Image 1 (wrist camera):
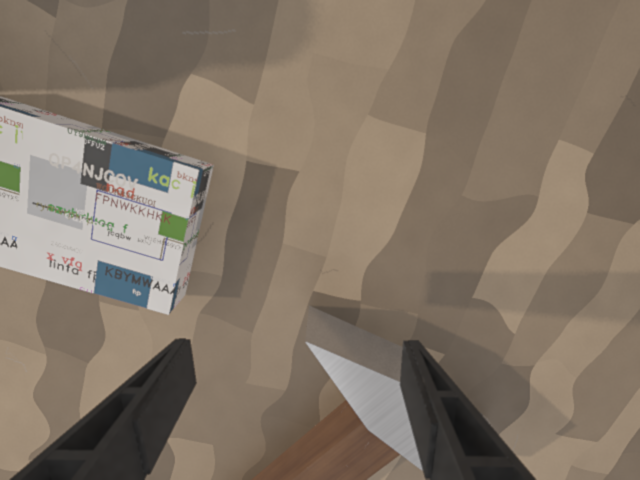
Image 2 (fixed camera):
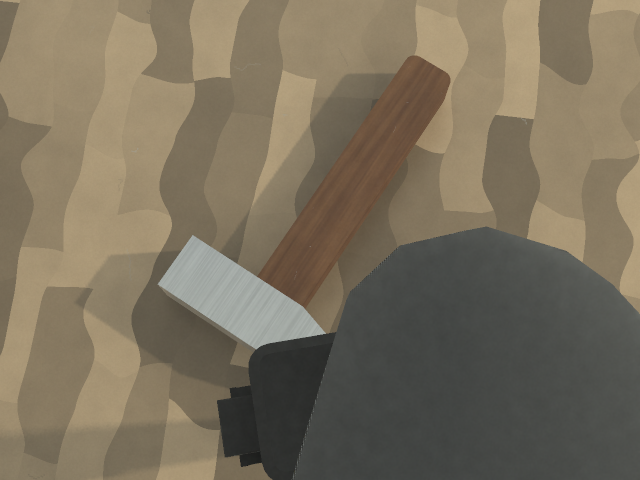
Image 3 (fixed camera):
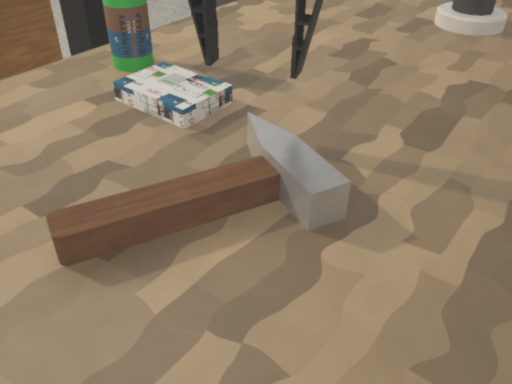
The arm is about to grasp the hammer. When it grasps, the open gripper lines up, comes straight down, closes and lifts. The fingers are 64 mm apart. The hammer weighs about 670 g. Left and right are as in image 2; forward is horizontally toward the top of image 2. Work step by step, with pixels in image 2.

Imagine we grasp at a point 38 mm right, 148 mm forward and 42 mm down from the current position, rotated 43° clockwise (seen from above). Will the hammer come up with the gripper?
Open fingertips: [393, 100] and [498, 163]
Their height above the table: 18 mm
Way in: a finger hits the hammer at [401, 85].
Answer: No.
